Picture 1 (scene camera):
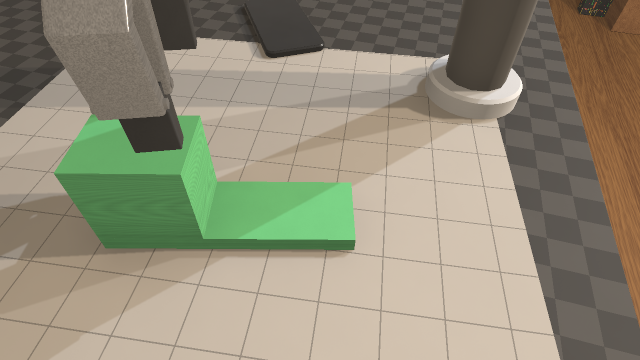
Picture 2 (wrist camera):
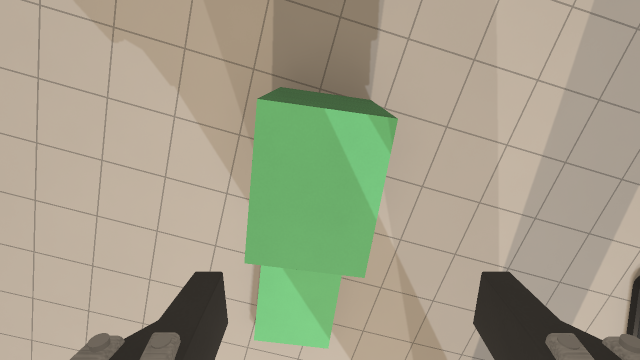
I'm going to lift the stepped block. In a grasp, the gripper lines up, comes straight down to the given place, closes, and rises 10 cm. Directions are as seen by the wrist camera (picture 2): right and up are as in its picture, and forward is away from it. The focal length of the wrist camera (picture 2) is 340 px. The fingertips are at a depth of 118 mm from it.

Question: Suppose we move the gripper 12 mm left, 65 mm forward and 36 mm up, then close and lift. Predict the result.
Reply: It's held firmly, and lifts cleanly.

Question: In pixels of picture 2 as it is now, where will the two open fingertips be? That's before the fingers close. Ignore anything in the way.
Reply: (237, 188) and (398, 188)

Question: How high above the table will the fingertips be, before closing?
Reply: 27 mm
